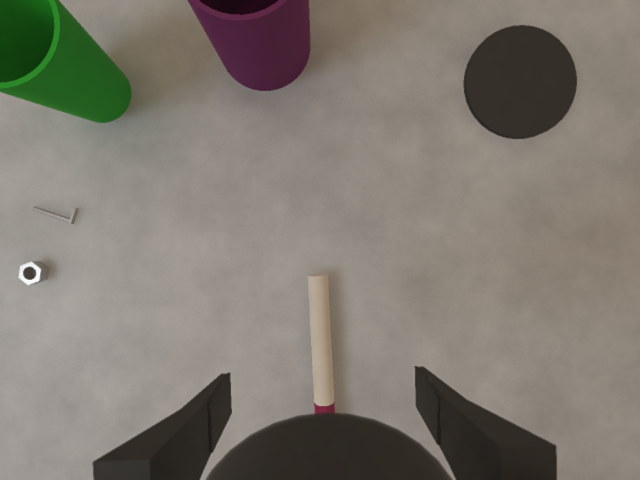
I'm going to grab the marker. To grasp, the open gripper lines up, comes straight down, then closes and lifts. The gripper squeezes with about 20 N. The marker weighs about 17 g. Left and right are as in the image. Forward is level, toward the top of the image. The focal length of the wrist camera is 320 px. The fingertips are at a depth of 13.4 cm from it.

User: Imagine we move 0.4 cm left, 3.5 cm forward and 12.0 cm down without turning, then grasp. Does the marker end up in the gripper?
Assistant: Yes

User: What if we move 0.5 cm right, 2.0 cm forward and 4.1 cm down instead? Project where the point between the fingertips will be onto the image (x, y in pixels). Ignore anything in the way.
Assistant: (331, 316)

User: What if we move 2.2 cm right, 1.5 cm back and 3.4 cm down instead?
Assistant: (364, 387)
